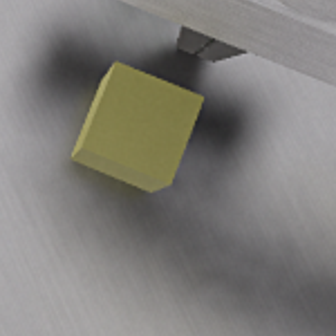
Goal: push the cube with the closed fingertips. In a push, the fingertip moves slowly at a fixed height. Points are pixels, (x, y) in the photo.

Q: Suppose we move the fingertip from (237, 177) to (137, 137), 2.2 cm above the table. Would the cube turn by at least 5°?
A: Yes
